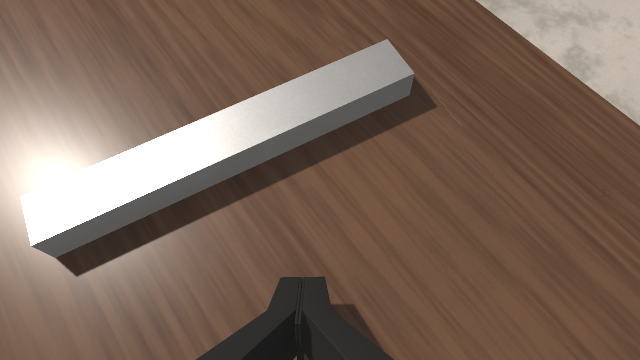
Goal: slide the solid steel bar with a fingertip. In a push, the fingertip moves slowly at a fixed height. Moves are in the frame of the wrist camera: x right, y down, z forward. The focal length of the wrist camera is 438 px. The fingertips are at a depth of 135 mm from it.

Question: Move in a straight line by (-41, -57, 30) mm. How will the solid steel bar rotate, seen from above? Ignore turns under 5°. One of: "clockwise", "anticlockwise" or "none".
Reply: clockwise

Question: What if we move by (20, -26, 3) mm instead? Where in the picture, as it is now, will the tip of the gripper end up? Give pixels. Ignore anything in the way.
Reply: (367, 212)
